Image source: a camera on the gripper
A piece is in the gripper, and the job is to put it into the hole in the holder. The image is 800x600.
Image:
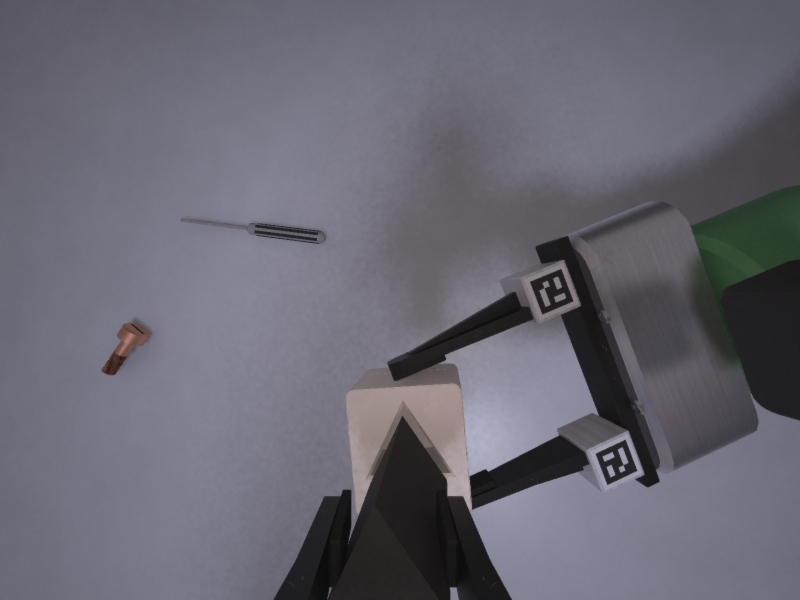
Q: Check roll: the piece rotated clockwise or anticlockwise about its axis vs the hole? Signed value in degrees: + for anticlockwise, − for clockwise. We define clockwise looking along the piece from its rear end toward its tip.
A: 0
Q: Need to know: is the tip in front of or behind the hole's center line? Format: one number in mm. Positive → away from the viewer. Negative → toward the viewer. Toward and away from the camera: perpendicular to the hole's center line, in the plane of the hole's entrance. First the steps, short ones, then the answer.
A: Tip at x=406, y=459, hole at x=407, y=452
Gap along the axis ≈ 0.2 mm
Pushed straight in, it lands at x=406, y=459
Its miss has a component of 7.0 px away from the viewer
Scale that way ≈ 3.06 px/mm
Offset = 7.0 / 3.06 = 2.3 mm
Answer: +2.3
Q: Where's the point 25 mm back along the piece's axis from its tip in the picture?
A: x=397, y=503
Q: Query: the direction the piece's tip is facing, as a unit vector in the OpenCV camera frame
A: [0.11, -0.03, 0.99]
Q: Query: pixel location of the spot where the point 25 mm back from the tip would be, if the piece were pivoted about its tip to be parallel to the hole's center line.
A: x=397, y=503
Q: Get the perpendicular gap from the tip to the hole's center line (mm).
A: 2.3
